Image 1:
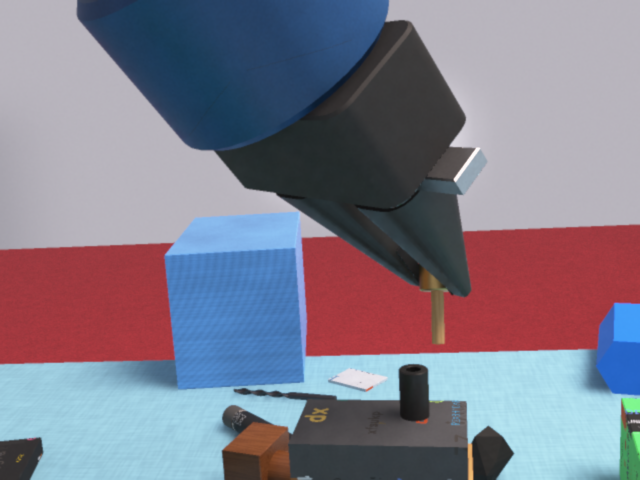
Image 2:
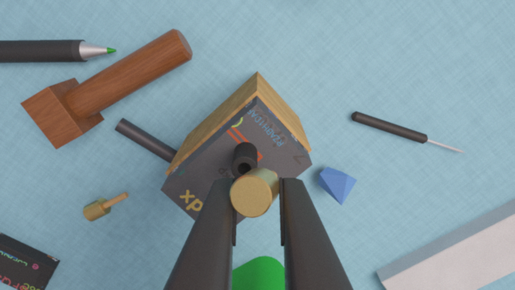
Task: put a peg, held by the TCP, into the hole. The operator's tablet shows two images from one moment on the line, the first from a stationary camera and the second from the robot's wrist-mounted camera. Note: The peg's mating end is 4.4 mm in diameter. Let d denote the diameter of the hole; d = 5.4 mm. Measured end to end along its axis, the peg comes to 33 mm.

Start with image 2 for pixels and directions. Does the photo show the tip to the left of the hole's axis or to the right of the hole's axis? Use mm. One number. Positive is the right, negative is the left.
10.7

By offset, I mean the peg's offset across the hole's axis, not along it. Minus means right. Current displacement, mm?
-10.7 mm

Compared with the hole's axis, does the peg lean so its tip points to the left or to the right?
right

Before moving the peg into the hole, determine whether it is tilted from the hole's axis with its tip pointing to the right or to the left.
right

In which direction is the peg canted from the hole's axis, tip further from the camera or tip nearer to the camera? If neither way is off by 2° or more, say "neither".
further

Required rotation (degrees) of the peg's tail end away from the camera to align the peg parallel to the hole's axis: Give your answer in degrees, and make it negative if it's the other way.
15

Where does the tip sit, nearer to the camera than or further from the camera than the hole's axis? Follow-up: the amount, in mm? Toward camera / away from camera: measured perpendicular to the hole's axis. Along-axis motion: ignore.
nearer, 2.2 mm

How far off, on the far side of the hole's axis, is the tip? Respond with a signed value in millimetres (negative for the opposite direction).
-2.2
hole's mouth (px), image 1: (413, 368)
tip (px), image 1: (438, 344)
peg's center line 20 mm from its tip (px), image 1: (437, 286)
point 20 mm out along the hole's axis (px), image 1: (411, 315)
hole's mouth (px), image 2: (244, 169)
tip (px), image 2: (271, 176)
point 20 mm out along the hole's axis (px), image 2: (242, 192)
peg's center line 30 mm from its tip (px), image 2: (252, 194)
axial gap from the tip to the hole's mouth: 11.3 mm
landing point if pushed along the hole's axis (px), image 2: (270, 164)
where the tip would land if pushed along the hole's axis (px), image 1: (439, 374)
